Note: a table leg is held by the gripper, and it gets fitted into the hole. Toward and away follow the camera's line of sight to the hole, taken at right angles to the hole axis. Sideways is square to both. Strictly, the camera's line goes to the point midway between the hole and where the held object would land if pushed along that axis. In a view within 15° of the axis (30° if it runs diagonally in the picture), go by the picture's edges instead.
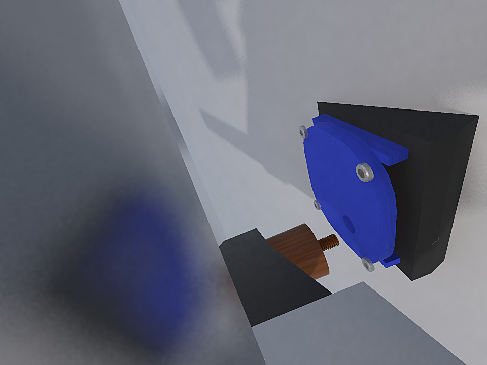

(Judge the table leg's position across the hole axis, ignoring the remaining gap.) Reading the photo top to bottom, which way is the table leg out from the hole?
Toward the bottom
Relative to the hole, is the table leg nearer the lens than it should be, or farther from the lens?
Farther
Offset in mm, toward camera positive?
-19 mm
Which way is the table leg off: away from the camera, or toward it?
away
